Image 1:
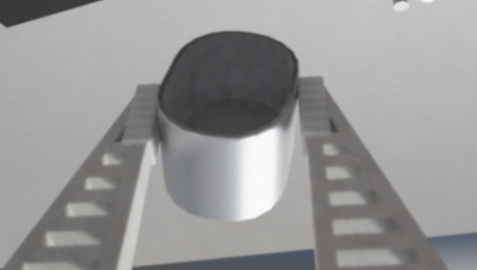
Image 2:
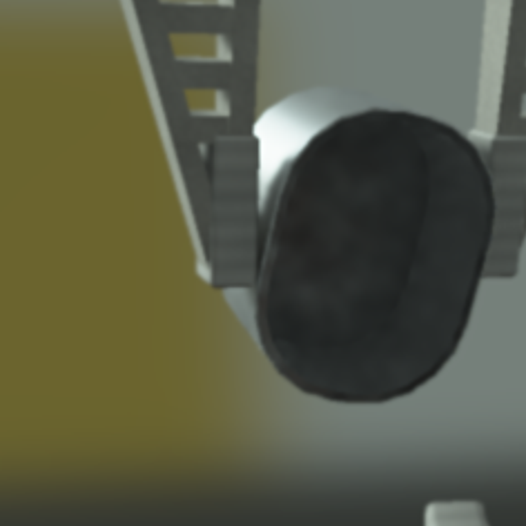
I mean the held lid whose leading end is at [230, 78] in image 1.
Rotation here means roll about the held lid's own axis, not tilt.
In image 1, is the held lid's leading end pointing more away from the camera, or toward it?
toward

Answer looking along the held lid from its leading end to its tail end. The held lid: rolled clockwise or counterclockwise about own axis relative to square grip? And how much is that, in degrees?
11 degrees clockwise

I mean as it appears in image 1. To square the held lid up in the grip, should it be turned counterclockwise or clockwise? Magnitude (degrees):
11 degrees counterclockwise

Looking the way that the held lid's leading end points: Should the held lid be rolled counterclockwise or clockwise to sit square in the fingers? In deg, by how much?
11 degrees clockwise

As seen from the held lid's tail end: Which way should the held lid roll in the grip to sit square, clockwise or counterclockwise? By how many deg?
11 degrees clockwise
